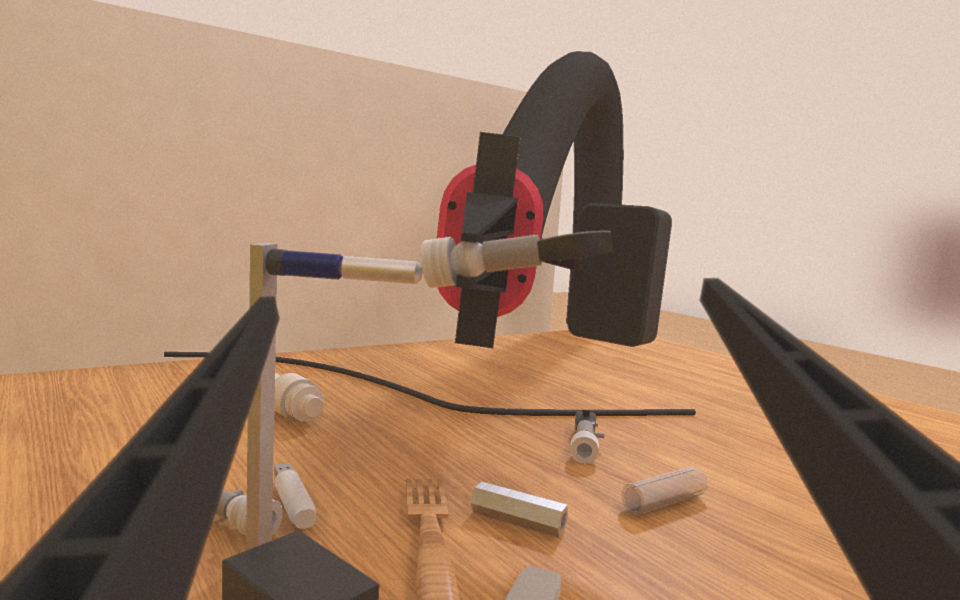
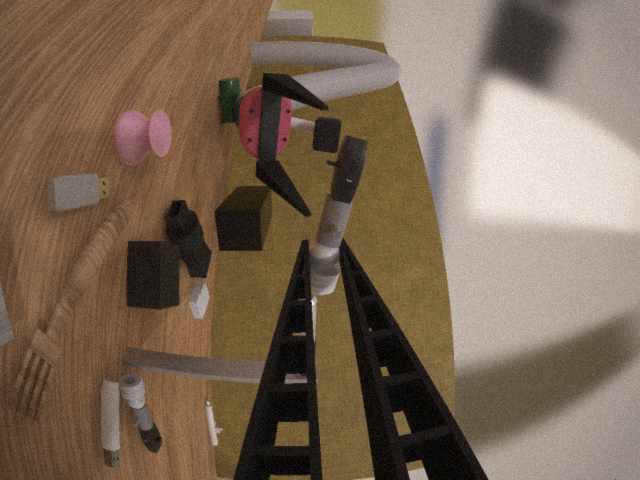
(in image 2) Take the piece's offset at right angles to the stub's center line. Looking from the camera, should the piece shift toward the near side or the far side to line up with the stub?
Near side
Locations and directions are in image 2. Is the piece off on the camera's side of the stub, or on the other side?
the other side
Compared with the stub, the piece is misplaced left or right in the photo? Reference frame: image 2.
Right
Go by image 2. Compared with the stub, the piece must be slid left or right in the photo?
Left
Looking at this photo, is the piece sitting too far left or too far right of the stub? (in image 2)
It's sitting too far right.
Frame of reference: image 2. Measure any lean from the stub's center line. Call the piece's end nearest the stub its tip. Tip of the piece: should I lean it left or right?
Right.
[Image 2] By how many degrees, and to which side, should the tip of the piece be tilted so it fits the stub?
11° to the right
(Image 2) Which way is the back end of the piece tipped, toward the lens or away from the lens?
Away from the lens
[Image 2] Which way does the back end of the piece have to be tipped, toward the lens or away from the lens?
Toward the lens
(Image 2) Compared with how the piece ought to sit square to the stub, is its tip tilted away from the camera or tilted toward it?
Toward it
